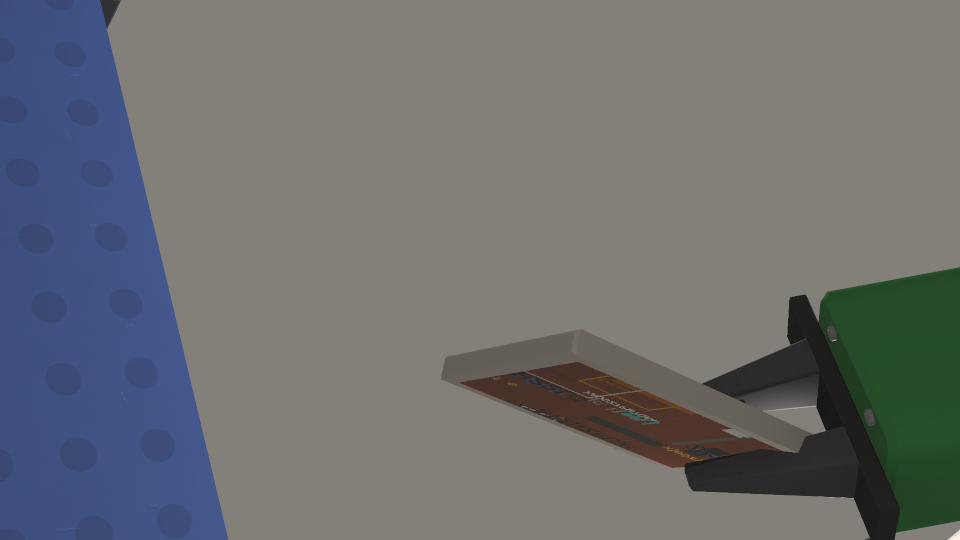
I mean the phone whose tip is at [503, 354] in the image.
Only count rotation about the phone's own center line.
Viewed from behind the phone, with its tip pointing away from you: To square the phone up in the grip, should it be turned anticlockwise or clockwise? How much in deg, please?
clockwise, 31°

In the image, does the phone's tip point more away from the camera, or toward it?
toward
